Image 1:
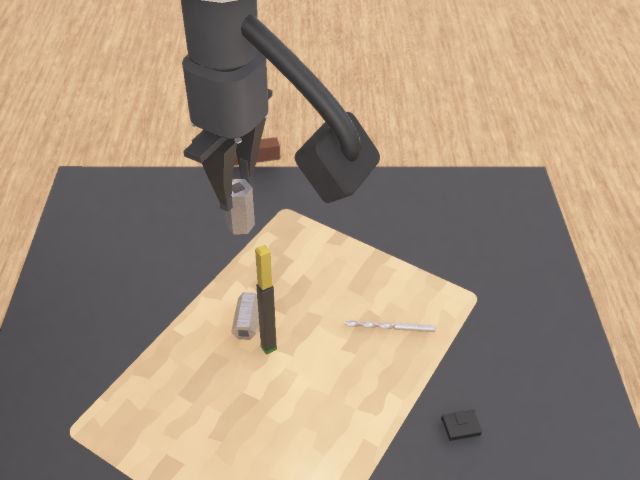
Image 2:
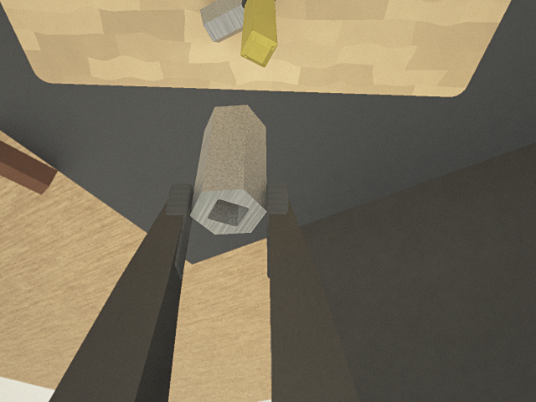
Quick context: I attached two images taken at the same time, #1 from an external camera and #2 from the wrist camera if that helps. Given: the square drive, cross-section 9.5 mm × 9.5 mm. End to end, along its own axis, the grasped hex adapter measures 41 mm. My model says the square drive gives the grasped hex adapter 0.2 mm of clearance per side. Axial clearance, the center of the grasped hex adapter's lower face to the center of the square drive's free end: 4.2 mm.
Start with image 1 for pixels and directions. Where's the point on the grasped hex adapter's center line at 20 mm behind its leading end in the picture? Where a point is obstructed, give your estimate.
x=238, y=207

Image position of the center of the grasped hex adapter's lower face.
x=240, y=225

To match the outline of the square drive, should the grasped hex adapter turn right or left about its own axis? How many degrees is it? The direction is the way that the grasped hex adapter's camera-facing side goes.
2° left

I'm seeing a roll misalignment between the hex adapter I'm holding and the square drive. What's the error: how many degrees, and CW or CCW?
2° CCW

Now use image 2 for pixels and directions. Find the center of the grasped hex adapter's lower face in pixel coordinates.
x=235, y=128

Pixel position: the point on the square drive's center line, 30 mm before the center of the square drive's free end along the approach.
x=258, y=104

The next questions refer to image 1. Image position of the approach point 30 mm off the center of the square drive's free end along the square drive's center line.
x=260, y=222

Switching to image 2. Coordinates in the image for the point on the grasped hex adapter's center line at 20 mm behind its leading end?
x=232, y=164

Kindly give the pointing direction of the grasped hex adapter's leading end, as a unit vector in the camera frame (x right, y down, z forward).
[-0.01, -0.75, 0.66]

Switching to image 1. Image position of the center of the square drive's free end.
x=262, y=248

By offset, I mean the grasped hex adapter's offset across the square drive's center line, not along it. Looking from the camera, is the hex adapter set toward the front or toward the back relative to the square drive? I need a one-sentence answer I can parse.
It is set toward the back.

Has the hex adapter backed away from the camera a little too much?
Yes

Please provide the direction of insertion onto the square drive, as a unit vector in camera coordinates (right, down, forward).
[-0.02, 0.69, 0.72]

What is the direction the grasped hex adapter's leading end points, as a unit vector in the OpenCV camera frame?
[-0.02, 0.69, 0.72]

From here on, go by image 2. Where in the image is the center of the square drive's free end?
x=258, y=52

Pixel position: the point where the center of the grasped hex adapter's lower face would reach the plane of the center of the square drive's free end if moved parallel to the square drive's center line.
x=235, y=121

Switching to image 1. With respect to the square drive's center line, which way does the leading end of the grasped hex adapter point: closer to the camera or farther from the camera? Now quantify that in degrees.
0°

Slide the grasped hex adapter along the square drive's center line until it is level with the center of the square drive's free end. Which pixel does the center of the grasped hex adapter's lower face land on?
x=240, y=229

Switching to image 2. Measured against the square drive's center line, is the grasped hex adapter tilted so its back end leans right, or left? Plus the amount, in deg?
0°
